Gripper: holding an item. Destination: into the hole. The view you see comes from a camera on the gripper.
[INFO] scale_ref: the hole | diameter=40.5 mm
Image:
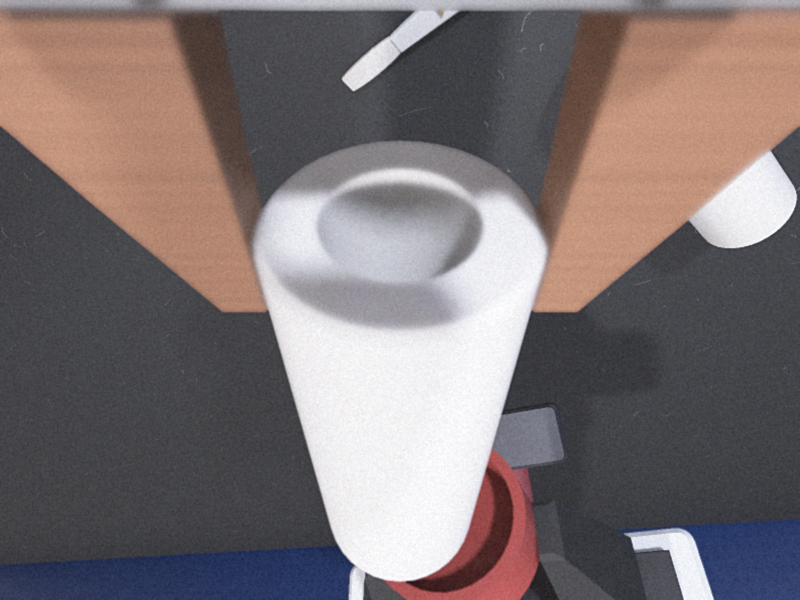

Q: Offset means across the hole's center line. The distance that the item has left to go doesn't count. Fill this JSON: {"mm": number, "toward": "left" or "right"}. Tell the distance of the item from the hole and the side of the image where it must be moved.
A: {"mm": 8.4, "toward": "right"}

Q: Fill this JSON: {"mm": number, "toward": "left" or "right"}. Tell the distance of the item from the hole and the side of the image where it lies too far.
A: {"mm": 8.4, "toward": "left"}

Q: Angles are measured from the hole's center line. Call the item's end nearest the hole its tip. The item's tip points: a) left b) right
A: a

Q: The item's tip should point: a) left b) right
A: b
